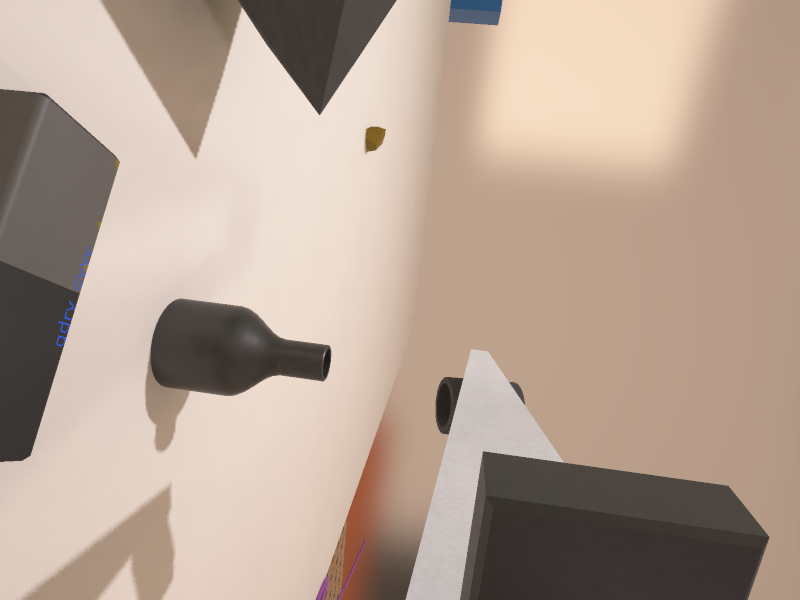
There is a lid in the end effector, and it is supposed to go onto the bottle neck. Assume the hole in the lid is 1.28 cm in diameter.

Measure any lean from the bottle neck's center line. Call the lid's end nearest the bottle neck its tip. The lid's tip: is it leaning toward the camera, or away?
toward
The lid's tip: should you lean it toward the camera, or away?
away
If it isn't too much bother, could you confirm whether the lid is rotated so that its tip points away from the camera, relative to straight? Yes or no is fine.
No
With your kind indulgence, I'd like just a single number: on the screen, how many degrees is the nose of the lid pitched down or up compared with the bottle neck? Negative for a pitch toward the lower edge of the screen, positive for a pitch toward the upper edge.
-4°
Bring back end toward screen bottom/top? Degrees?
Toward screen bottom, 4°
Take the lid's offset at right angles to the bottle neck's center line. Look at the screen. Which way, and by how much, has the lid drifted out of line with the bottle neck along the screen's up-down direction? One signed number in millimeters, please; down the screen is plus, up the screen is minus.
+7 mm
